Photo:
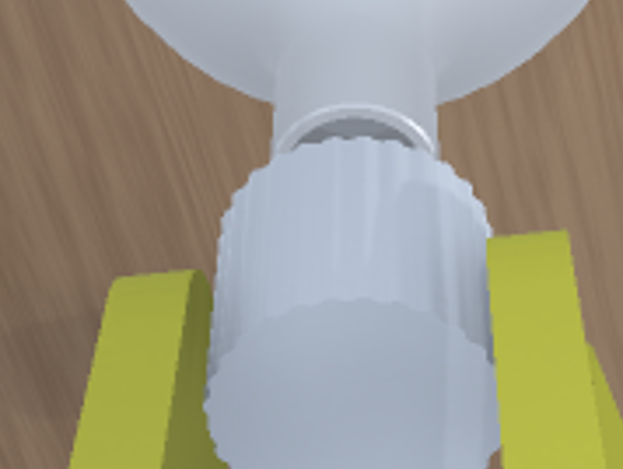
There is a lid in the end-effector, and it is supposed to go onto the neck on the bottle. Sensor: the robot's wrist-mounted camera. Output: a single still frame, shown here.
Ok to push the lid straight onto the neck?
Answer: Yes. It's lined up and straight, so push it straight on.
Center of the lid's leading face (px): [355, 245]
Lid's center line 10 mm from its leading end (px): [355, 354]
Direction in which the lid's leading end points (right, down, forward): [0.01, -0.47, 0.88]
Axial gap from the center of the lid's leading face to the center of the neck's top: 6.8 mm
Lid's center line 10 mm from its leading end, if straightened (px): [355, 354]
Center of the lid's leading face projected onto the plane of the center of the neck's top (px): [356, 179]
